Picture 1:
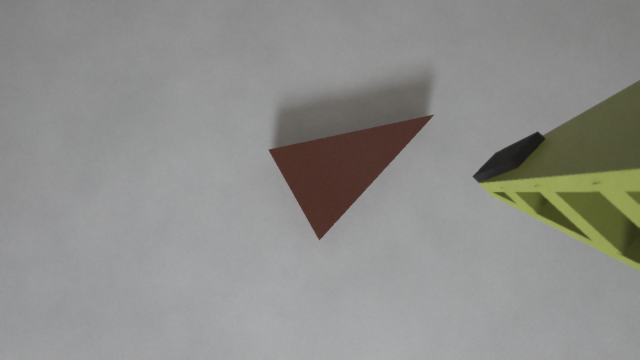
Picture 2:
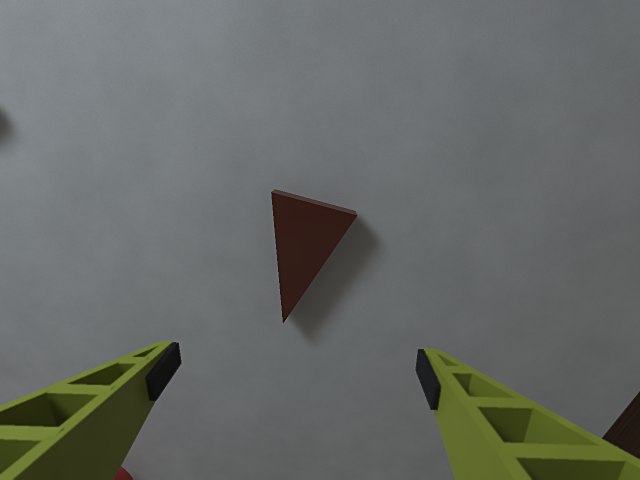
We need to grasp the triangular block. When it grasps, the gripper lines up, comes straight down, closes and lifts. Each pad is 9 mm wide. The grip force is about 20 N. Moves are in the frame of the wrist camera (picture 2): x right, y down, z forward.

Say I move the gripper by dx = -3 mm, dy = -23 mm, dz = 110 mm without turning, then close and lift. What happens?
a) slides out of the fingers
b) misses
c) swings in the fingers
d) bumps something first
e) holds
e

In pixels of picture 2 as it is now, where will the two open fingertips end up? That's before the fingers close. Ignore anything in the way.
[244, 265] and [364, 268]

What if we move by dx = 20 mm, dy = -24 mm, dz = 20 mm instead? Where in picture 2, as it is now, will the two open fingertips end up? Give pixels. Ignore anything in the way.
[247, 280] and [449, 284]

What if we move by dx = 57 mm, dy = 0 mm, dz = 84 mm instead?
[327, 304] and [463, 308]

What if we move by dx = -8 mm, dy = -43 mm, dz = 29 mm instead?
[191, 238] and [378, 242]

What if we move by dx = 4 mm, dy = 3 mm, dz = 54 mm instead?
[233, 322] and [392, 326]

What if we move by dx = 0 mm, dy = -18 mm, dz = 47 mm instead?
[221, 285] and [387, 289]

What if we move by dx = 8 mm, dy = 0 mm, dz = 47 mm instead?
[236, 319] and [402, 323]

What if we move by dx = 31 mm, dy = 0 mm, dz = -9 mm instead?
[259, 362] and [517, 369]
